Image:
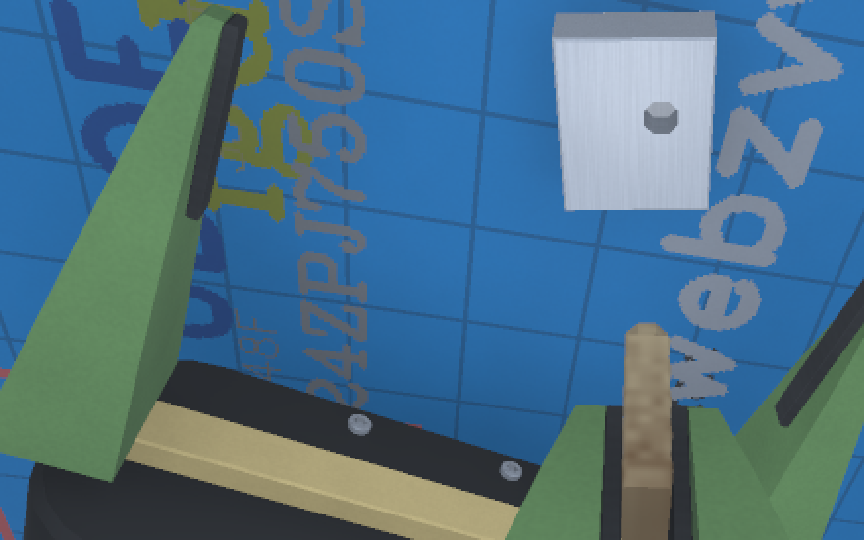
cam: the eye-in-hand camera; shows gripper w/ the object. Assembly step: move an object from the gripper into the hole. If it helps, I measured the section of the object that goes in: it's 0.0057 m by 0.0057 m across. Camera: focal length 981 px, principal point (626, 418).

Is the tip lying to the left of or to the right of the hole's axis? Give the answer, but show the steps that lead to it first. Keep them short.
Tip at (646, 338), hole at (661, 118)
Gap along the axis ≈ 51.1 mm
Pushed straight in, it lands at (647, 144)
Its miss has a component of 14.4 px left
Scale that way ≈ 5.84 px/mm
Offset = 14.4 / 5.84 = 2.5 mm
Final answer: left
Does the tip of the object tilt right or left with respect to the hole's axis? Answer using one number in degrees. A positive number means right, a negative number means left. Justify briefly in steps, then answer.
Tip at (646, 338)
30 mm back along its center line: (645, 502)
If it were straight, that would be at (646, 510)
The difference has a component of 0.4 px left
At about 8.7 px/mm, that's 0.4 / 8.7 = 0.0 mm
Its rear end leans asin(0.0 / 30) = 0° that way
Final answer: 0
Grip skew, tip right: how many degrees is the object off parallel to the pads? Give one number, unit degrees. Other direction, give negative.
0
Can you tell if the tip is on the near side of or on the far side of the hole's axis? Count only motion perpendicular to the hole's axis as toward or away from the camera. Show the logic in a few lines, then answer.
Tip at (646, 338), hole at (661, 118)
Gap along the axis ≈ 51.1 mm
Pushed straight in, it lands at (647, 144)
Its miss has a component of 25.7 px to the far side
Scale that way ≈ 5.3 px/mm
Offset = 25.7 / 5.3 = 4.8 mm
Final answer: far side
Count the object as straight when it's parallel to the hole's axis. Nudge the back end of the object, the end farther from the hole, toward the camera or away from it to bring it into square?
Away from it
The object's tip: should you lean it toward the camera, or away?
toward
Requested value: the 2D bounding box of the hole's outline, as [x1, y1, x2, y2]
[643, 101, 678, 134]
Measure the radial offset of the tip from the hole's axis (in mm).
5.4 mm
